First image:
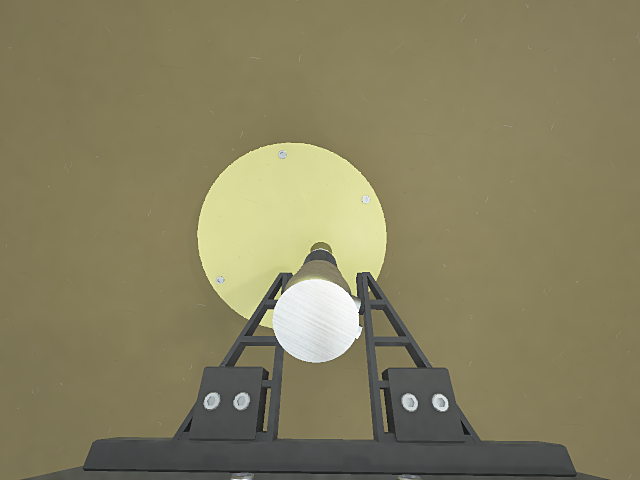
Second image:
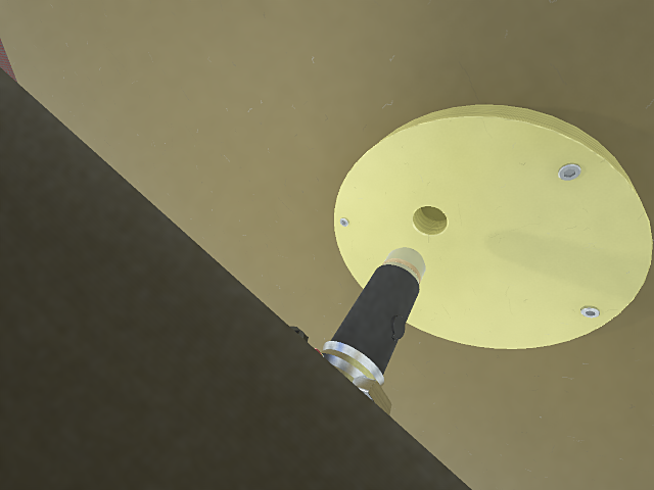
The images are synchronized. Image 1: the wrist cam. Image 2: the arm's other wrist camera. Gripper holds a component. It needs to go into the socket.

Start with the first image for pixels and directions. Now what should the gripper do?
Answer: It's lined up and straight, so push it straight in.
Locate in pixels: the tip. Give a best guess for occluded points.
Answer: (320, 261)
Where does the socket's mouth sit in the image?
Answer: (321, 253)
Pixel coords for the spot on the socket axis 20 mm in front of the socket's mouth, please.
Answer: (320, 258)
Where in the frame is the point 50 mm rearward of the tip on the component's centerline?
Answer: (318, 285)
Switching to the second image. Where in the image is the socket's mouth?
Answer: (429, 221)
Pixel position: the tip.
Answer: (408, 259)
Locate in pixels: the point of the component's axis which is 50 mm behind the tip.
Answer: (349, 369)
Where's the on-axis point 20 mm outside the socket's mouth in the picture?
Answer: (415, 245)
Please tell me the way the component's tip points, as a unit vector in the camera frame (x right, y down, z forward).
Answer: [0.52, -0.57, 0.63]
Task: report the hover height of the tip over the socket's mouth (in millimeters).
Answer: 30 mm
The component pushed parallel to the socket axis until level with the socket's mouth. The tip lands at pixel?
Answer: (428, 221)
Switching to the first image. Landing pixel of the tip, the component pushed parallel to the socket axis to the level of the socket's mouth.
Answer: (321, 252)
